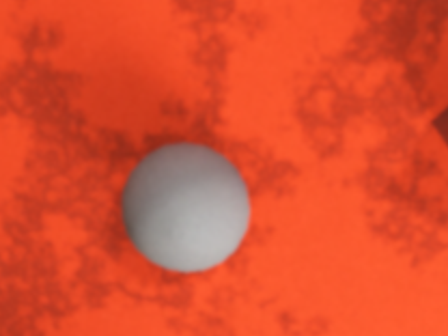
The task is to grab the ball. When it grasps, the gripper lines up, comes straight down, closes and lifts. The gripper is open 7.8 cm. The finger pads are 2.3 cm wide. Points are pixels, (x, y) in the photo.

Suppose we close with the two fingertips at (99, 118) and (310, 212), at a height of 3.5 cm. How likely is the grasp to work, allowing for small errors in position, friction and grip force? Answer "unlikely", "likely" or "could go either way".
unlikely
